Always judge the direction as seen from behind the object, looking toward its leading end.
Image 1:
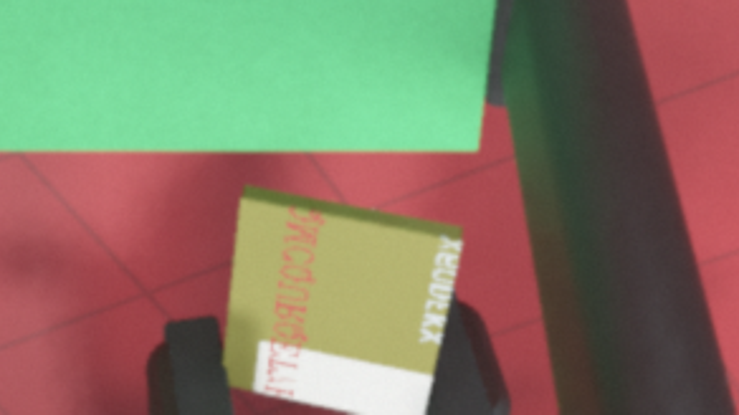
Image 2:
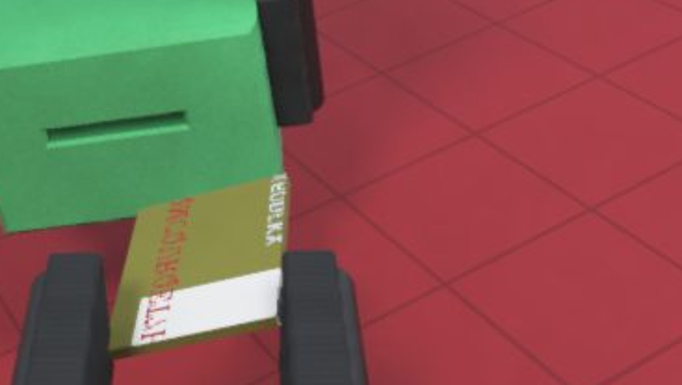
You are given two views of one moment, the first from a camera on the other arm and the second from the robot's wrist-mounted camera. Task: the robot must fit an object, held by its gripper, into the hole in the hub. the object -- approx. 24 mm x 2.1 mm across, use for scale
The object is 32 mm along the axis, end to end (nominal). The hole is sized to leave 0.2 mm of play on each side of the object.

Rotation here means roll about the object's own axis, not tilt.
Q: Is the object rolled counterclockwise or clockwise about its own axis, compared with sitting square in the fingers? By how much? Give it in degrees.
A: counterclockwise, 19 deg

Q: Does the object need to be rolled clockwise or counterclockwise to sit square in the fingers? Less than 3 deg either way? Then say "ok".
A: clockwise
